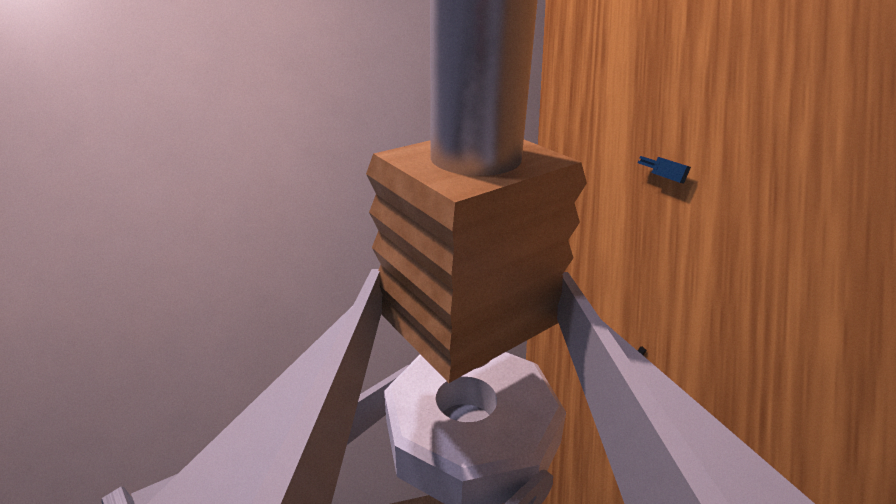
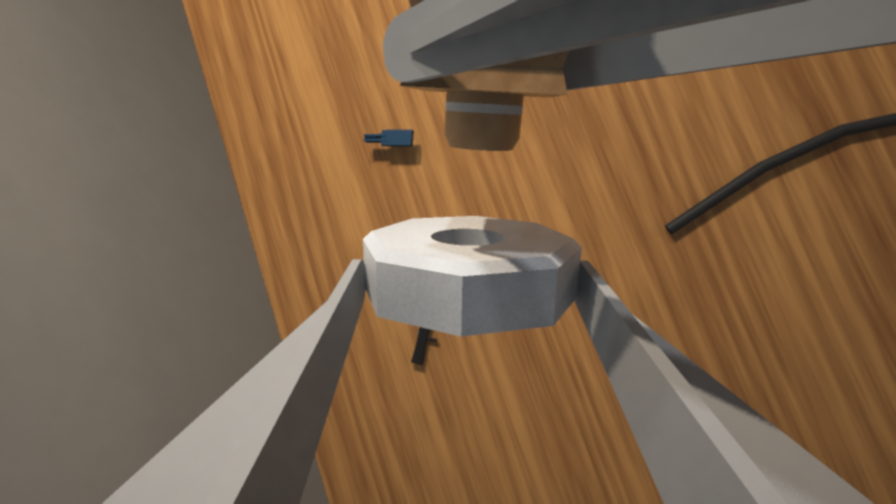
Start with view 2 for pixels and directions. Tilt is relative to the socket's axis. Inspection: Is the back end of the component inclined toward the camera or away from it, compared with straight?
The back end is inclined 1.6° toward the camera.
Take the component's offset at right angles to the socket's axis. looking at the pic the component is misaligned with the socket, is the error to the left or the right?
to the right
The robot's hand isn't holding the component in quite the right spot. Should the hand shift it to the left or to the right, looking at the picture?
It should shift it to the left.
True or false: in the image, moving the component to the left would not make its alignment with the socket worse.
True
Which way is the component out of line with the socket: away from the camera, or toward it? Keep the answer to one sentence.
It is out of line toward the camera.
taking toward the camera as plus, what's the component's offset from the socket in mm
+3 mm
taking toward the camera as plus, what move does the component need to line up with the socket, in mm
-3 mm
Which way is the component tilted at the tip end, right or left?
Left
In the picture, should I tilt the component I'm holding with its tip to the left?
No
